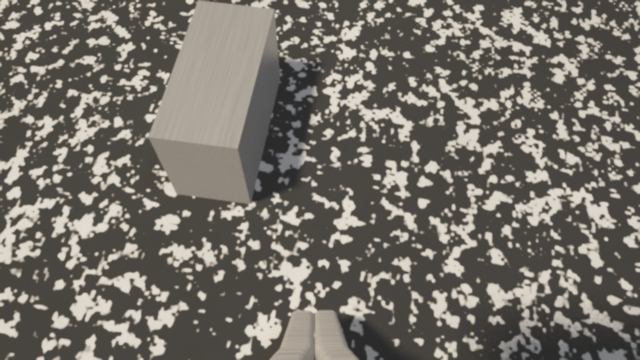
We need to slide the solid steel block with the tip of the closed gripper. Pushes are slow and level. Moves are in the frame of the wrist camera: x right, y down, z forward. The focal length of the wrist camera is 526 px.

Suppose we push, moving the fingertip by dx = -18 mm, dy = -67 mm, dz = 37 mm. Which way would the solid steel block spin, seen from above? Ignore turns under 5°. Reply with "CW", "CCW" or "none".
none

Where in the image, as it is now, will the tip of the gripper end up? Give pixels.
(263, 120)

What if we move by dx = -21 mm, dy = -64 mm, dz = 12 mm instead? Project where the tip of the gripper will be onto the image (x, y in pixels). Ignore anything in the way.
(245, 121)
